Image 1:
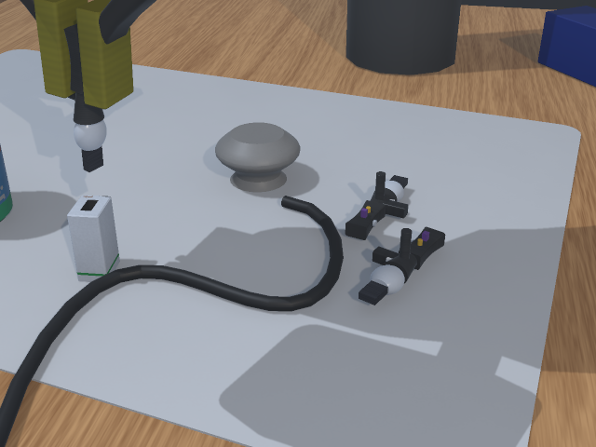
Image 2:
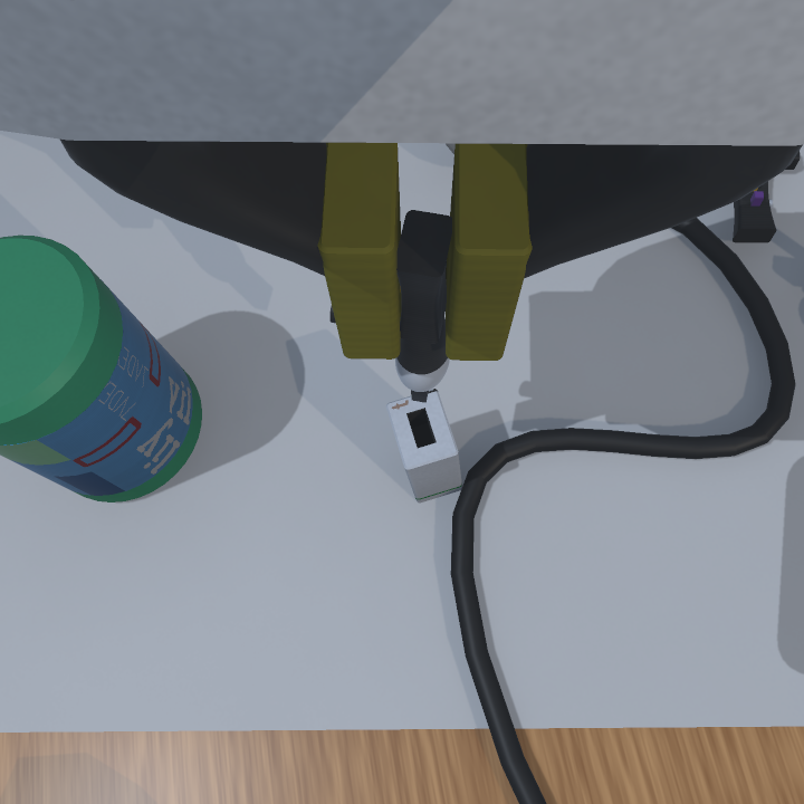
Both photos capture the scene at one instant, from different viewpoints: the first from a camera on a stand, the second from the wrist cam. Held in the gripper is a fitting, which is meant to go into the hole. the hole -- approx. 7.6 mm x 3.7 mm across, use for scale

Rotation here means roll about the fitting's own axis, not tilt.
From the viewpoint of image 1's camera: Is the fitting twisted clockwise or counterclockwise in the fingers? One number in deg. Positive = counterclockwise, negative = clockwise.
-10
